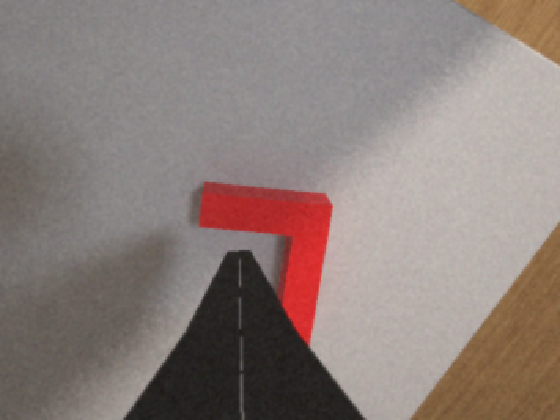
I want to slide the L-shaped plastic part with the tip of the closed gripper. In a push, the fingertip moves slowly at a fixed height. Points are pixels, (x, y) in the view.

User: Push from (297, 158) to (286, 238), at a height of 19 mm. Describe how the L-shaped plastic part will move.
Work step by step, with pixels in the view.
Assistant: In the view, it goes mostly down.
The center of mass is at (281, 247). Projected to the push's height, it's at (283, 252).
The push's line passes through the center of mass.
Pushing down, through the center of mass, slides it with almost no turn.
Answer: It slides along with almost no turn.
